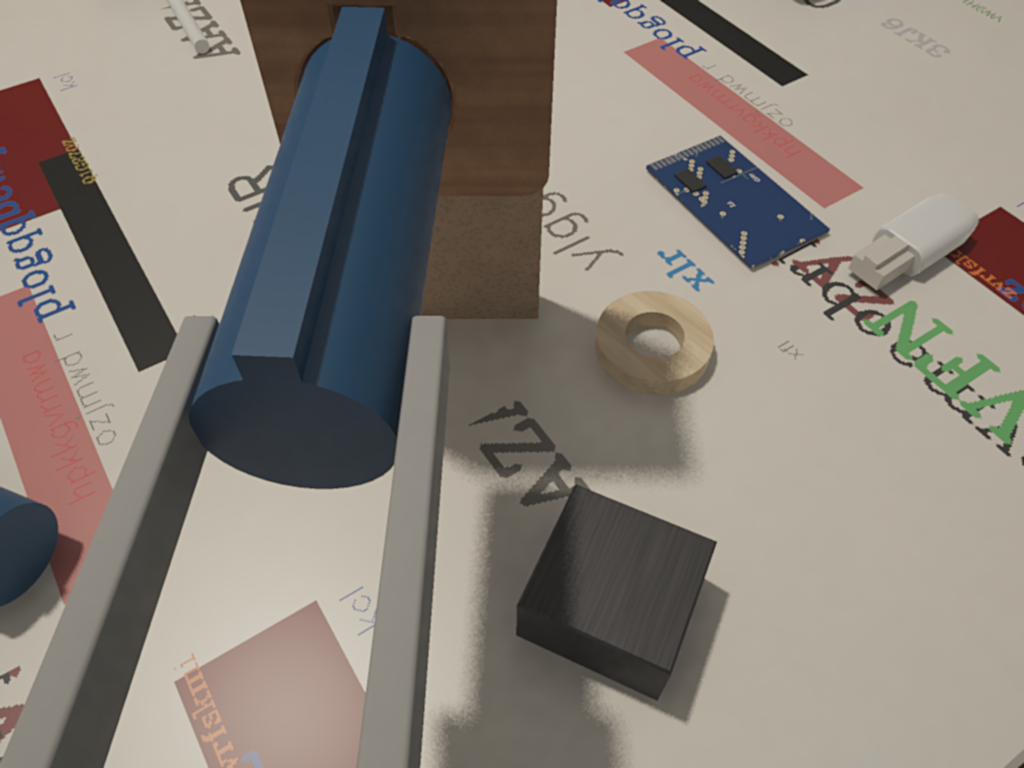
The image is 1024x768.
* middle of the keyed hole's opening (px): [376, 102]
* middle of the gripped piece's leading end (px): [377, 100]
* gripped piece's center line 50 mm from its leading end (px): [325, 316]
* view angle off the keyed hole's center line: 36°
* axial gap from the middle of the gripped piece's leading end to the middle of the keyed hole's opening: 11.2 mm
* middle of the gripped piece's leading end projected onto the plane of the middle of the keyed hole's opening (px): [383, 64]
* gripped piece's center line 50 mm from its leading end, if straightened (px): [343, 316]
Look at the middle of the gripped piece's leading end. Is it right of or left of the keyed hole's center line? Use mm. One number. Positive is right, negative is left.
0.2
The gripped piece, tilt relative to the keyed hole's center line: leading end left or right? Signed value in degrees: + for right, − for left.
3
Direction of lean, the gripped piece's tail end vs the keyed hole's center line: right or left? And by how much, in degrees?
left, 3°
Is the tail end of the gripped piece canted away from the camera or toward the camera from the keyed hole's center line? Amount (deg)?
away, 1°
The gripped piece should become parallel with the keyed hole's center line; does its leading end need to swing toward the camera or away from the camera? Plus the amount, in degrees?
away, 1°
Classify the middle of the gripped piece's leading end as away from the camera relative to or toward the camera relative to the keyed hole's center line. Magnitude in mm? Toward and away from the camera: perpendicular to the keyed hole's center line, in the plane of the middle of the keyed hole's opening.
toward, 8.5 mm
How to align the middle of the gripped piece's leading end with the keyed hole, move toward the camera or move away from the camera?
away
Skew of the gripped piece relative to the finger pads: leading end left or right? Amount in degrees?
right, 3°
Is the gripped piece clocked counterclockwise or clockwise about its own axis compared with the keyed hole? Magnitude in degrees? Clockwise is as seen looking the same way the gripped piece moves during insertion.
0°
